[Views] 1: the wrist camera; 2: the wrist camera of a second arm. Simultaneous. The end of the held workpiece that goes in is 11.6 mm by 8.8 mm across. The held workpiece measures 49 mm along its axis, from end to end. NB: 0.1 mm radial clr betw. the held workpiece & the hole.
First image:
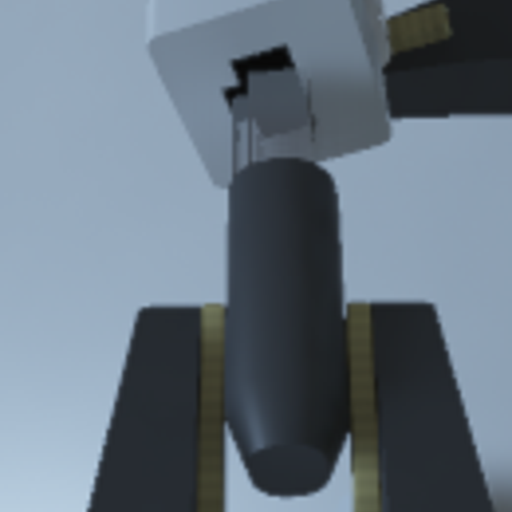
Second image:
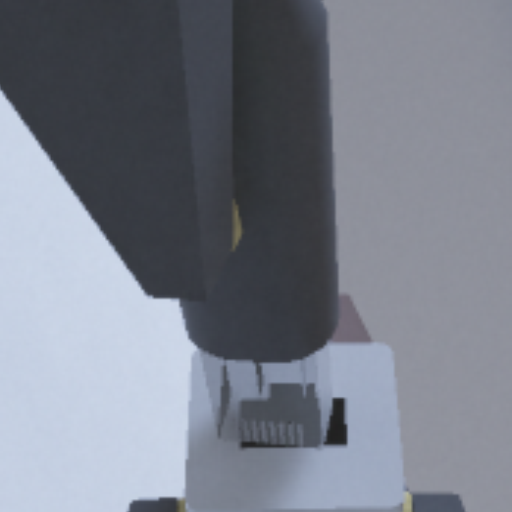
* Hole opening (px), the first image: (274,93)
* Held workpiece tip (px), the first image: (283,108)
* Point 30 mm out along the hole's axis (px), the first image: (287,280)
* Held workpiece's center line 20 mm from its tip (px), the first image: (285,237)
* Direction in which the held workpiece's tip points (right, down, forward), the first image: [-0.01, -0.82, 0.57]
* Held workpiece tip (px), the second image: (276,422)
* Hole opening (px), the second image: (293,422)
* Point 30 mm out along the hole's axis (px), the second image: (288,201)
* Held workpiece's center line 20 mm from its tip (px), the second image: (257,280)
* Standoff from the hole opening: 1 mm
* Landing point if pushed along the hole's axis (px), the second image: (276,426)
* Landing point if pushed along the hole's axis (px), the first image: (283,104)

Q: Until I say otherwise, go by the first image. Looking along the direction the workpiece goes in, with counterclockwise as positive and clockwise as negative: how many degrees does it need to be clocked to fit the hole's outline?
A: 11°

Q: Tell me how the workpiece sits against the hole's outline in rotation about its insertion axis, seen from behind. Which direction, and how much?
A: Clockwise, 11 degrees

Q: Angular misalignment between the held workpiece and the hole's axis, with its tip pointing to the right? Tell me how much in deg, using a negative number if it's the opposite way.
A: +2

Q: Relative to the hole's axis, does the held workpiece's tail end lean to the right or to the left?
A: Left

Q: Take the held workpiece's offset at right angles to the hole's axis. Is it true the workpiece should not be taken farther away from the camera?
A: Yes

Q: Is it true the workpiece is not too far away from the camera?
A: No

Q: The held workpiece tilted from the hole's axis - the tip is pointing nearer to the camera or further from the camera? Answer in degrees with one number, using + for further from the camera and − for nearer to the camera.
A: -4

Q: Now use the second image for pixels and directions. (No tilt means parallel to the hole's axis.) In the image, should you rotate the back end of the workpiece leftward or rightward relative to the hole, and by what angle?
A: Rightward, 3°

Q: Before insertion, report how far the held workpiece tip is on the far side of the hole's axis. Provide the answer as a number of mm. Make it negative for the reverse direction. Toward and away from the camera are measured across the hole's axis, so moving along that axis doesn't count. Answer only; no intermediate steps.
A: 0
